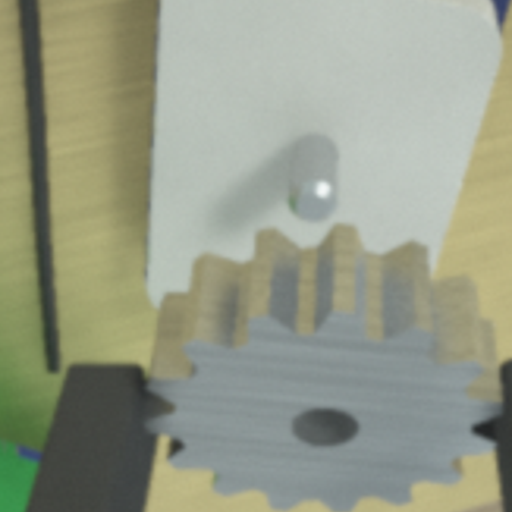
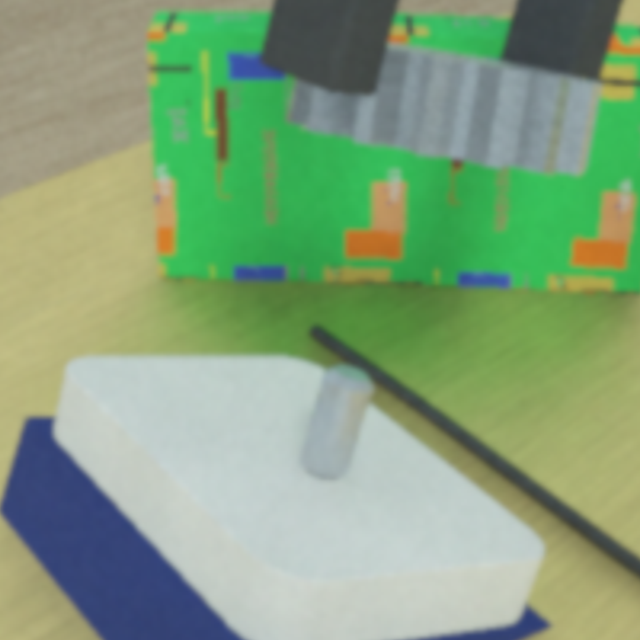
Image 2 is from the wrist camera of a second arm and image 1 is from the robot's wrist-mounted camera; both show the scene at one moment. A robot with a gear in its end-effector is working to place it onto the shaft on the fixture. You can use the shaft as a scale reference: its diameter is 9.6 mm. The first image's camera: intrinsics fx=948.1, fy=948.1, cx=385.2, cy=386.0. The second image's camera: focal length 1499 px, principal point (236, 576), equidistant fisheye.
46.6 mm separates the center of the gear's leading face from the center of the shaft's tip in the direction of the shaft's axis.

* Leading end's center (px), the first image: (326, 345)
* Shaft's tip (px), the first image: (312, 207)
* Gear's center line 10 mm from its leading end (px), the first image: (325, 398)
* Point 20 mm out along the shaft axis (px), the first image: (309, 271)
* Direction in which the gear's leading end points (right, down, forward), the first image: [-0.02, -0.80, 0.59]
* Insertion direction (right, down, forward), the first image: [-0.03, -0.71, 0.71]
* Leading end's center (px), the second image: (436, 143)
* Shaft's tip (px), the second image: (350, 372)
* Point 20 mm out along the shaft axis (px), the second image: (380, 271)
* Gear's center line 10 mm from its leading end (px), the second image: (446, 85)
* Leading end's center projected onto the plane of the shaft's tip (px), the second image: (363, 390)
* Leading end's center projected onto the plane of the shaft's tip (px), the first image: (331, 176)
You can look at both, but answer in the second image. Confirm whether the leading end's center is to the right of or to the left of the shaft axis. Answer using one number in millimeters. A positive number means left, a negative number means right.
-3.1
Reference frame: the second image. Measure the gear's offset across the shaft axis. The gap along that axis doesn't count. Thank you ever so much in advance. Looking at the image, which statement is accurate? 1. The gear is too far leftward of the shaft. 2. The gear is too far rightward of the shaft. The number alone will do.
2
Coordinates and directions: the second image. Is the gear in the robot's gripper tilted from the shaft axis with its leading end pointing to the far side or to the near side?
Near side
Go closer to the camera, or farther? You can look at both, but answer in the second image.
Farther.
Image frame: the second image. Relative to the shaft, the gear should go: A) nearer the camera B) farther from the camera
B
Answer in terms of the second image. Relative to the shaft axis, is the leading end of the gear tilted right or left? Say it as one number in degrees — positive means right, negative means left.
+6.6
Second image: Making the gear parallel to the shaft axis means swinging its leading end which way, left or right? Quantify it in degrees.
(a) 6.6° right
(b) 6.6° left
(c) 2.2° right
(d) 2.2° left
b
